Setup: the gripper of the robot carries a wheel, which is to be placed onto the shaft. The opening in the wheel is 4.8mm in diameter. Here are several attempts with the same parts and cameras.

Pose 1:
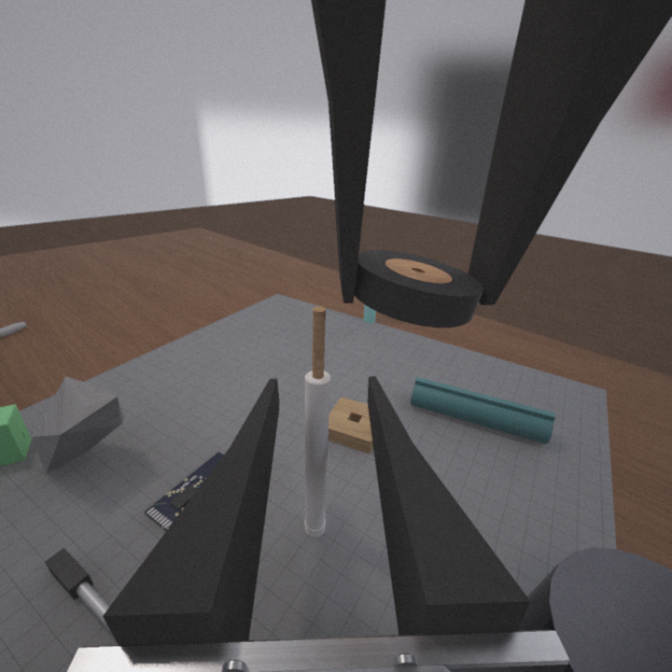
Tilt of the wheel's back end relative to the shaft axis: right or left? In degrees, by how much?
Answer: 8.6 degrees right
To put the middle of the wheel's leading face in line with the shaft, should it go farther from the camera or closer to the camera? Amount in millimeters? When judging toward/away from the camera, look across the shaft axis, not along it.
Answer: 5.0 mm closer
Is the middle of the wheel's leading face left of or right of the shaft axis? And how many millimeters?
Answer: 30.6 mm right
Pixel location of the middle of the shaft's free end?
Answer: (319, 309)

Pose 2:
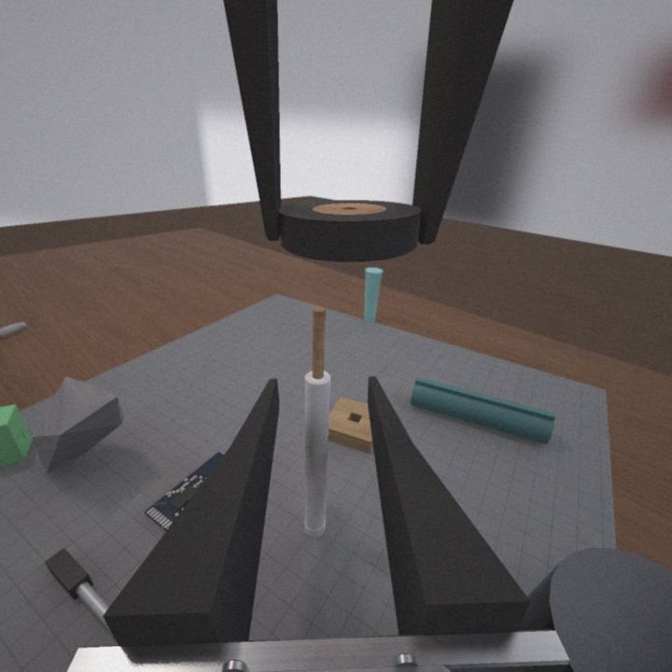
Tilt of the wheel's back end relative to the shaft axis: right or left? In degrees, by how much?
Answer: 2.6 degrees left
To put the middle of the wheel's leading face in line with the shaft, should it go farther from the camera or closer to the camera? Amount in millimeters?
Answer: 0.6 mm closer
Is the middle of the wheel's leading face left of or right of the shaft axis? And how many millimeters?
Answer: 9.0 mm right
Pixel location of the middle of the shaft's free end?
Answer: (319, 309)

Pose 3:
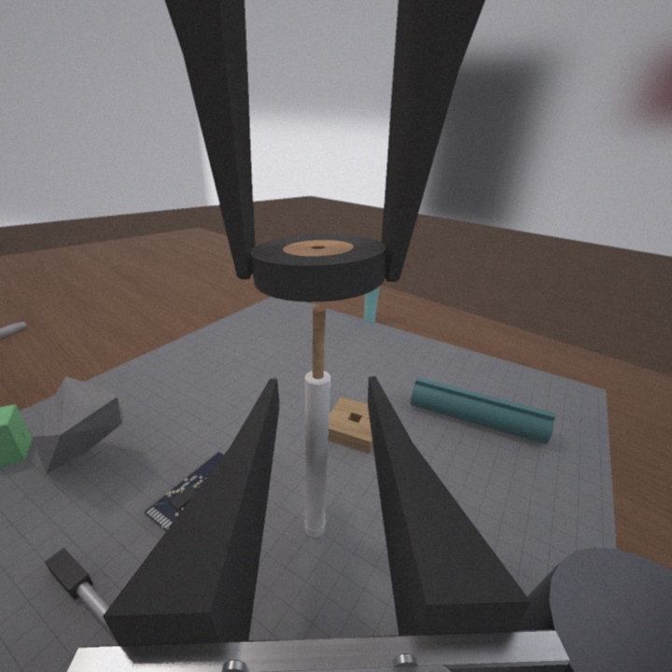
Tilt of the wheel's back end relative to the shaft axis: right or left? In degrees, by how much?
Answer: 3.7 degrees left
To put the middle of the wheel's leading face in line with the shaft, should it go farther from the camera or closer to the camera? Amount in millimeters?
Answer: 0.1 mm closer
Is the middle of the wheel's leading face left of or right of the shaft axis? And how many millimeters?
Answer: 0.0 mm
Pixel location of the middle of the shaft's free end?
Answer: (319, 309)

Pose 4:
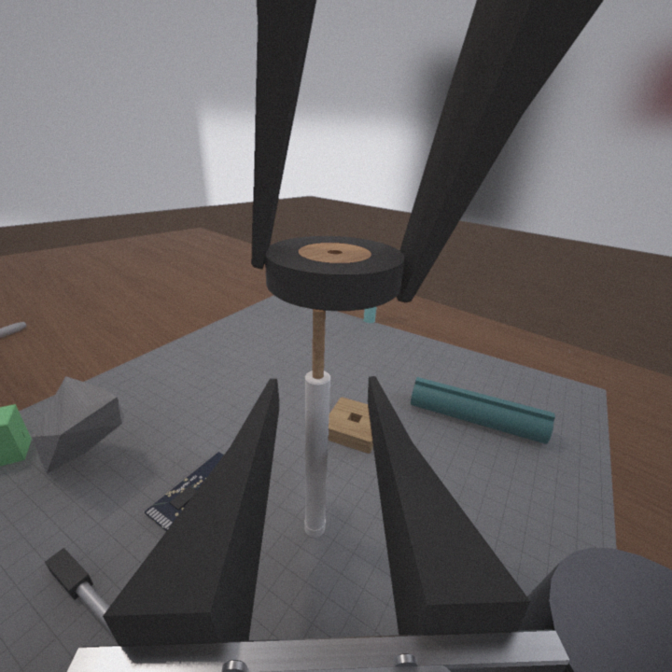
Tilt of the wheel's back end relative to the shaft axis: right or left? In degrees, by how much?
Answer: 0.0 degrees
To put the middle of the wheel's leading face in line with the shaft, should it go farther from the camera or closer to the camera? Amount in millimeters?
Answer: 3.7 mm farther
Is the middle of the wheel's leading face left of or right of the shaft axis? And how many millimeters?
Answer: 4.5 mm right
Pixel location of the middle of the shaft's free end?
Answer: (319, 309)

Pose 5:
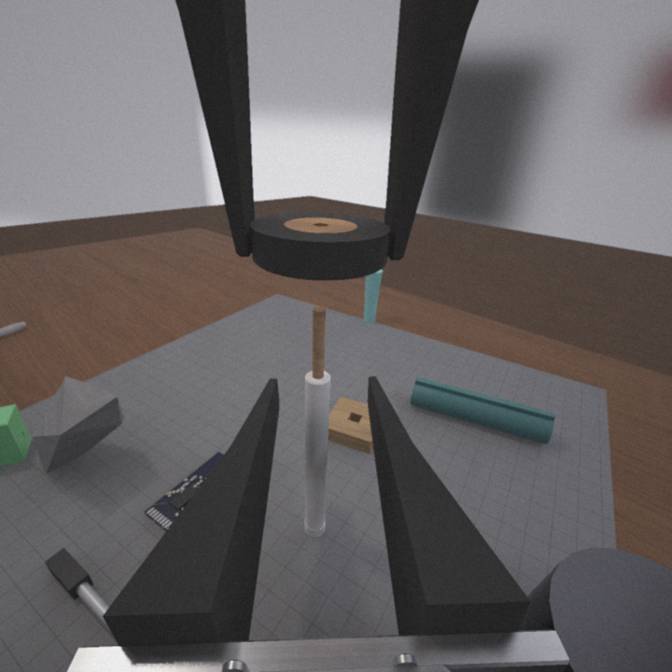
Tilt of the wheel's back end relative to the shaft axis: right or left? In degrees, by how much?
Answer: 0.0 degrees
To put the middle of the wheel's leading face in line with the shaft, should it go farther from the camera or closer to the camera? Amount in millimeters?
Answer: 0.0 mm
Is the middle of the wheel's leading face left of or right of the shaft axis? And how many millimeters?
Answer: 0.0 mm
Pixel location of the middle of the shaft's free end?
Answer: (319, 309)

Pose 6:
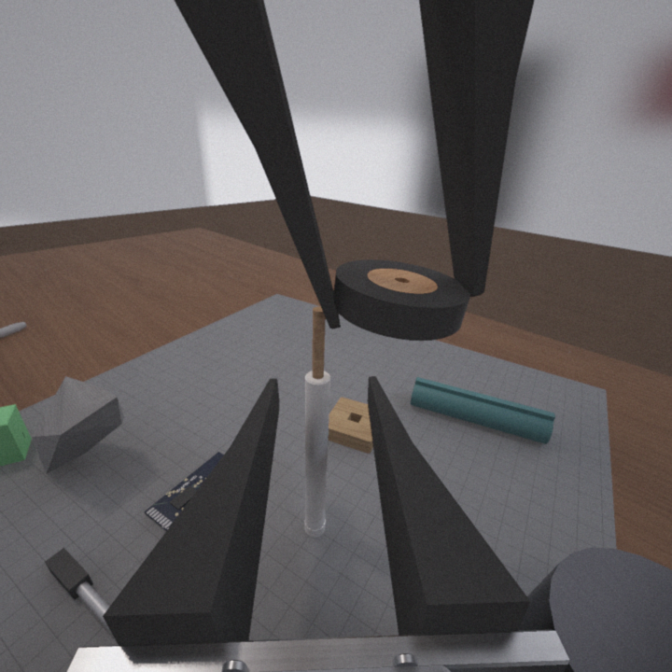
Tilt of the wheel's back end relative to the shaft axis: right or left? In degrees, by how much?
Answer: 4.7 degrees right
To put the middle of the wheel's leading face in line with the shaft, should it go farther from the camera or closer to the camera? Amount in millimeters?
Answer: 2.1 mm farther
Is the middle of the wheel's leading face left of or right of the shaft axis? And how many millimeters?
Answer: 25.8 mm right
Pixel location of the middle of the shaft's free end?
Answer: (319, 309)

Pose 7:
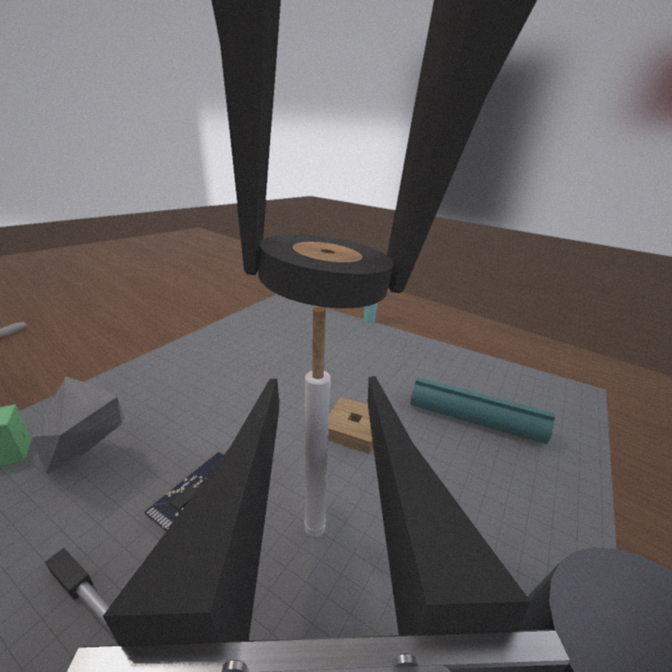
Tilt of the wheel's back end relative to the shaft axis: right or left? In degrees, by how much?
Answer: 6.3 degrees right
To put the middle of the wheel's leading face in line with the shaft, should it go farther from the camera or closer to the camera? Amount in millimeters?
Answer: 0.2 mm closer
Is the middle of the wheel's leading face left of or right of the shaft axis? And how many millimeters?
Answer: 1.2 mm right
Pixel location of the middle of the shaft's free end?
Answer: (319, 309)

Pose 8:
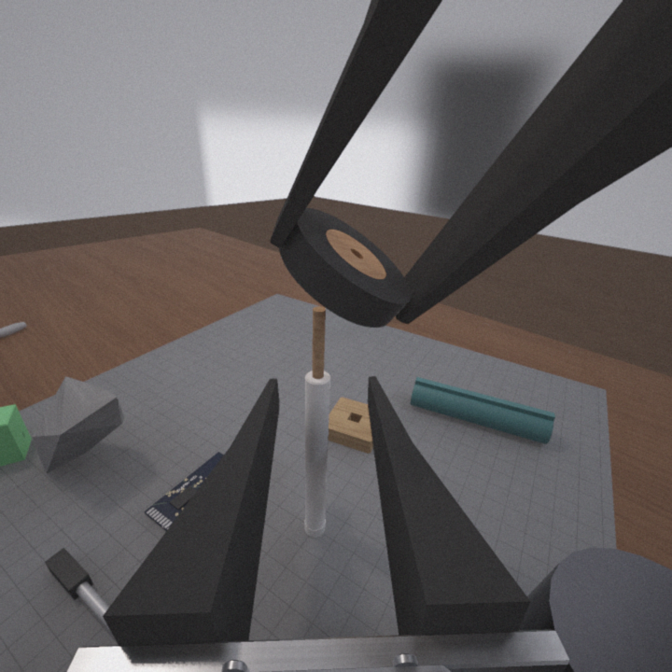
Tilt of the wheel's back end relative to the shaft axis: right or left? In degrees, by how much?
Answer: 32.2 degrees right
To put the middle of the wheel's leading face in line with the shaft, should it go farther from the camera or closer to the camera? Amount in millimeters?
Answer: 4.6 mm farther
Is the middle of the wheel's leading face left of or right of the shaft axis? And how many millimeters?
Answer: 5.5 mm right
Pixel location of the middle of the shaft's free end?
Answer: (319, 309)
